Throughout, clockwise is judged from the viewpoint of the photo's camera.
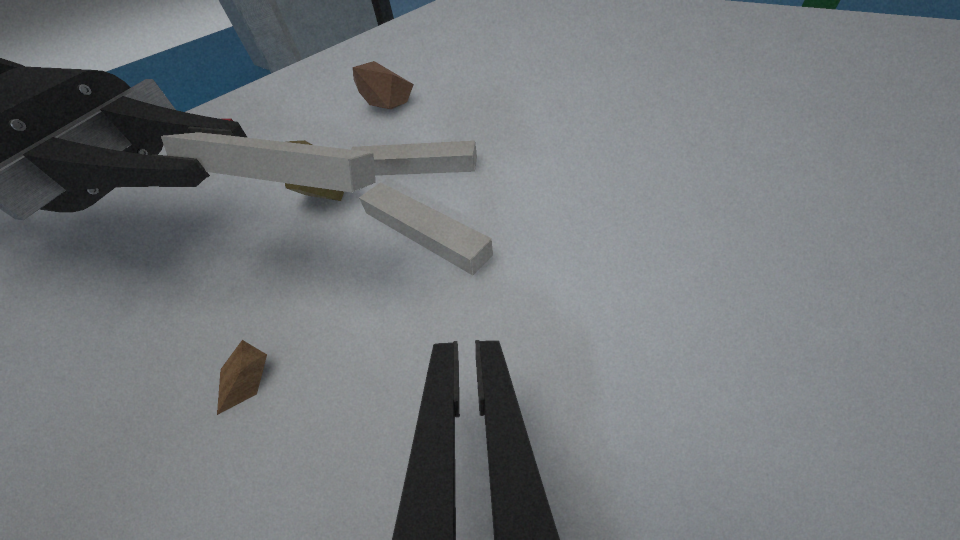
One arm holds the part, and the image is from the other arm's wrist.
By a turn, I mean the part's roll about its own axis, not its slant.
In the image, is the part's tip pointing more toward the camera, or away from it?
toward
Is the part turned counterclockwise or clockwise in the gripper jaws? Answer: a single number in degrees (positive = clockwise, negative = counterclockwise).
25.3
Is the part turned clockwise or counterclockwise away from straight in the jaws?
clockwise
